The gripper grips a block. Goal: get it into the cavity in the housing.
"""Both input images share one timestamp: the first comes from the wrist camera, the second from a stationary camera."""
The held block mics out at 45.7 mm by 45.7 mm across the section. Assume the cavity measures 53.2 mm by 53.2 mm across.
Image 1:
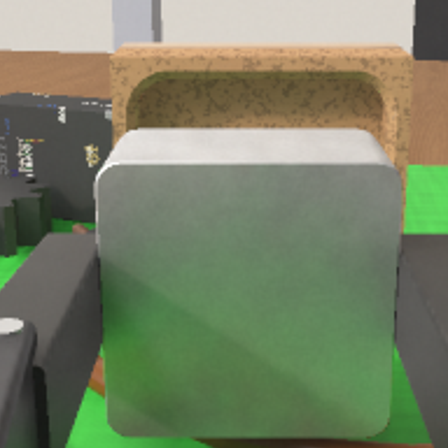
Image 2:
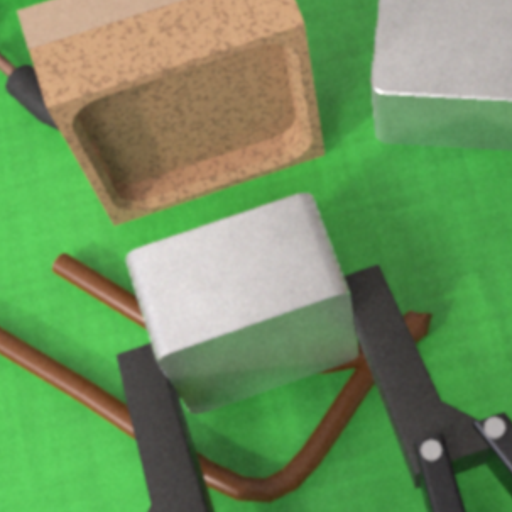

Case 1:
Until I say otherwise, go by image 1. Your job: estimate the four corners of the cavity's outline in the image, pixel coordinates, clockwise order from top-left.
(133, 80), (389, 80), (378, 316), (142, 316)
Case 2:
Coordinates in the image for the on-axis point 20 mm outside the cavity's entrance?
(262, 229)
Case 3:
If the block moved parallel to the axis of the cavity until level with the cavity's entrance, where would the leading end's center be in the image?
(247, 201)
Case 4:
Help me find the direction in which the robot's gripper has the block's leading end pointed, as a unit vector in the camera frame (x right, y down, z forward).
[0.00, -0.32, 0.95]
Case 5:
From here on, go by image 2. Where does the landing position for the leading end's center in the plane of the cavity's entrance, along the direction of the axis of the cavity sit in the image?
(189, 136)
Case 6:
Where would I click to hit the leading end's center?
(232, 261)
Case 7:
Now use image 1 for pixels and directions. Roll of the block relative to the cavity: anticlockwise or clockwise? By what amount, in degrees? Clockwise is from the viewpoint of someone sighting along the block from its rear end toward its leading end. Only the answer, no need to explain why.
0°
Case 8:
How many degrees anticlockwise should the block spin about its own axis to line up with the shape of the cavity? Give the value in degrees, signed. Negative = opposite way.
0
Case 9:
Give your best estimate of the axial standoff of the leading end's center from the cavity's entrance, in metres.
0.0374 m
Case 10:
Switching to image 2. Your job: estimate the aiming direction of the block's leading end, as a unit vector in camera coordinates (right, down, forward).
[-0.34, -0.88, 0.34]
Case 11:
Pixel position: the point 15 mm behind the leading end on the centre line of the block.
(250, 314)
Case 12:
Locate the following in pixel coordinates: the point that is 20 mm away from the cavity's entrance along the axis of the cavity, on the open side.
(223, 199)
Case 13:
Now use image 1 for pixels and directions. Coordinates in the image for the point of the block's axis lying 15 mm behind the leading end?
(248, 281)
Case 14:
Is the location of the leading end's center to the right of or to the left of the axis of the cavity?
Left
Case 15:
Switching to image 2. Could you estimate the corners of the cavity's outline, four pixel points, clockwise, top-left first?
(72, 111), (287, 42), (307, 152), (126, 213)
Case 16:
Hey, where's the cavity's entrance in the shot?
(200, 134)
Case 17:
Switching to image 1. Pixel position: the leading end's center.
(247, 254)
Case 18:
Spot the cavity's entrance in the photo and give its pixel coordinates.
(260, 203)
